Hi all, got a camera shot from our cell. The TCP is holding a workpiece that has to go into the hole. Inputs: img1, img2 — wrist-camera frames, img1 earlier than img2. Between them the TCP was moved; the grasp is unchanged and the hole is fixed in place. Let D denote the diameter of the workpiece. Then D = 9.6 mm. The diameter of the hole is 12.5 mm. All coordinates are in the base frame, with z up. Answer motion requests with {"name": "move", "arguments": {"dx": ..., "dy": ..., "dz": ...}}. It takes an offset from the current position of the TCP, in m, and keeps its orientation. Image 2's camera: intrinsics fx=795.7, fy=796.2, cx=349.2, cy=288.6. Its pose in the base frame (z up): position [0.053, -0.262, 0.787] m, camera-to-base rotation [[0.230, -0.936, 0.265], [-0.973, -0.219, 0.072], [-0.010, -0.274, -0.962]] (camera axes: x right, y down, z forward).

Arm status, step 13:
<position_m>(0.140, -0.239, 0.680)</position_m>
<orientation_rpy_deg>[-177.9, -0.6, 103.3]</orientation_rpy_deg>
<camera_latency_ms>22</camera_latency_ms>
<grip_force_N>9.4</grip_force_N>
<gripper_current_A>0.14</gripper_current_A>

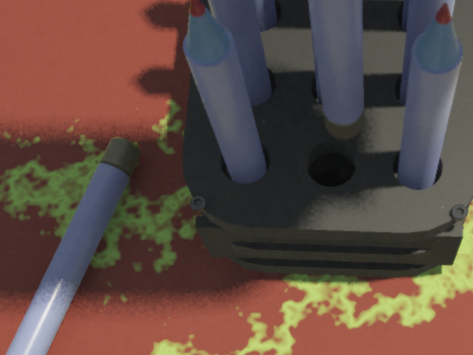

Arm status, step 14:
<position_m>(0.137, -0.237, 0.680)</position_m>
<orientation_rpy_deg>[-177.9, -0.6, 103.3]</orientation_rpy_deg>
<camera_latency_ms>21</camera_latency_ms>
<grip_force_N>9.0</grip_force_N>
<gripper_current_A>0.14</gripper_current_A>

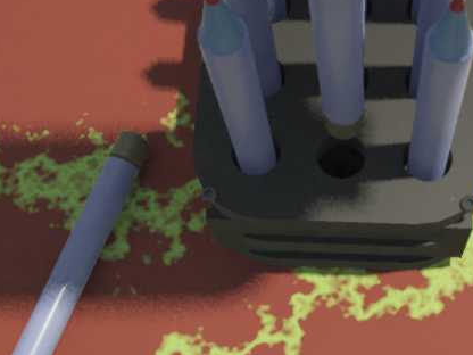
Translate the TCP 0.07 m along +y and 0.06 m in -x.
{"name": "move", "arguments": {"dx": -0.060, "dy": 0.070, "dz": 0.000}}
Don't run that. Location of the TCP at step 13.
(0.140, -0.239, 0.680)
